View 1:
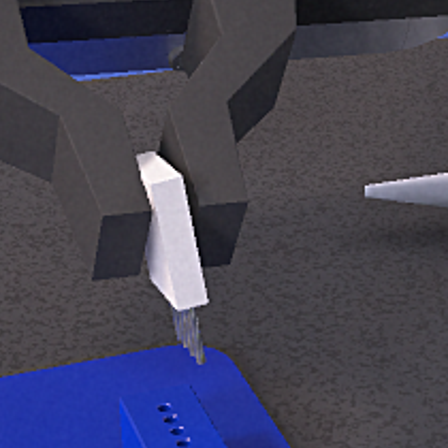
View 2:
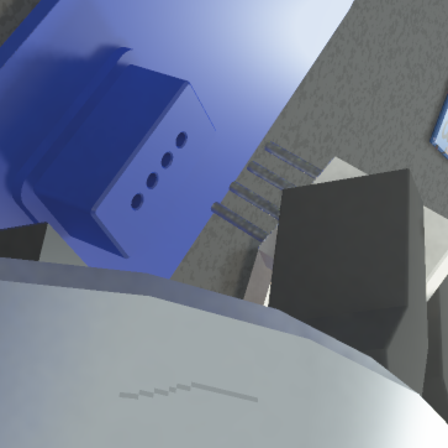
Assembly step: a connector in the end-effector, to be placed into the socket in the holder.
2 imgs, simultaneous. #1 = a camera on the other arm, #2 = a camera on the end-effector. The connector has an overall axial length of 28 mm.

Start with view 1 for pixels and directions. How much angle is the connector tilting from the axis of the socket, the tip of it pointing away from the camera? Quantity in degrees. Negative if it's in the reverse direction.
-6.6
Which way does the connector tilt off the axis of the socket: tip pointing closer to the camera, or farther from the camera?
Closer
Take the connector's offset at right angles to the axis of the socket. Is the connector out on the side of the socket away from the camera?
No
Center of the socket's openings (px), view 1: (173, 424)
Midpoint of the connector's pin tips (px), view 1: (191, 350)
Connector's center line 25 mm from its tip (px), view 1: (156, 189)
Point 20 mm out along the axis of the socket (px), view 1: (167, 309)
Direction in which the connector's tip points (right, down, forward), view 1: [0.18, 0.89, 0.42]
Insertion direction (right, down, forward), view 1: [0.03, 0.85, 0.52]
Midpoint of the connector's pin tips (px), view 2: (241, 175)
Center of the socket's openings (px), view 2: (159, 170)
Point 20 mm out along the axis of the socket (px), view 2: (285, 214)
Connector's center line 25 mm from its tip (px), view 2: (405, 273)
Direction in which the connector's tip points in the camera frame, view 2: [-0.80, -0.44, 0.41]
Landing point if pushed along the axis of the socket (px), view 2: (158, 147)
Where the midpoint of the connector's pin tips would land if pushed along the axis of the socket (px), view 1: (195, 426)
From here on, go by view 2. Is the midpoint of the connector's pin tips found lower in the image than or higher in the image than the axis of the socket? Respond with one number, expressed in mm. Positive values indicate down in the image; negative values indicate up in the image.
-2.8
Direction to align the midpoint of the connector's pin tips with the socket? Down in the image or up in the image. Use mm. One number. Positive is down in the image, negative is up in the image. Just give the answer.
2.8
